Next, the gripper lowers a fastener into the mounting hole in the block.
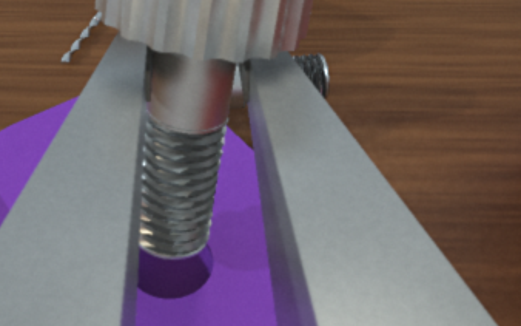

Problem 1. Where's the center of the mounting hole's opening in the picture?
(169, 261)

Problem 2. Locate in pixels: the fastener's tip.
(169, 235)

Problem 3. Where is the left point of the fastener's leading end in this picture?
(132, 232)

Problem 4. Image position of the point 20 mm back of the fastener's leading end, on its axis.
(181, 148)

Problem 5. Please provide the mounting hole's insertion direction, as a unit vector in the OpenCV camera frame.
[0.01, 0.85, 0.53]

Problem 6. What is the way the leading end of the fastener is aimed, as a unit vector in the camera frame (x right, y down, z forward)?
[-0.12, 0.94, 0.32]

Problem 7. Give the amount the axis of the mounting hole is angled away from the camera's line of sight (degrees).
38

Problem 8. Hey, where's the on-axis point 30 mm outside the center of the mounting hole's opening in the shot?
(167, 151)

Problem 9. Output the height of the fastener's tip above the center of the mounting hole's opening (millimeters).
4.5

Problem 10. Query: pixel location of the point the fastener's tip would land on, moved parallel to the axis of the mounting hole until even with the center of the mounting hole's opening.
(169, 250)

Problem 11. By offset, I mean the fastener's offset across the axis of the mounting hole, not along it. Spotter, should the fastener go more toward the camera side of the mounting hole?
Yes

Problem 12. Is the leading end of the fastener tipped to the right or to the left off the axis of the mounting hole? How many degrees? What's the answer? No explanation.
8° left

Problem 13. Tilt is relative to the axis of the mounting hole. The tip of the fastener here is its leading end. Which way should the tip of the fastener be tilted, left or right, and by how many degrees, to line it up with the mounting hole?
Right, 8 degrees

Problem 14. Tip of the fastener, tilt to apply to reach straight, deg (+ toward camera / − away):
-13°

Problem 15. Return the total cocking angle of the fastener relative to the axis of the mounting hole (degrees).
15
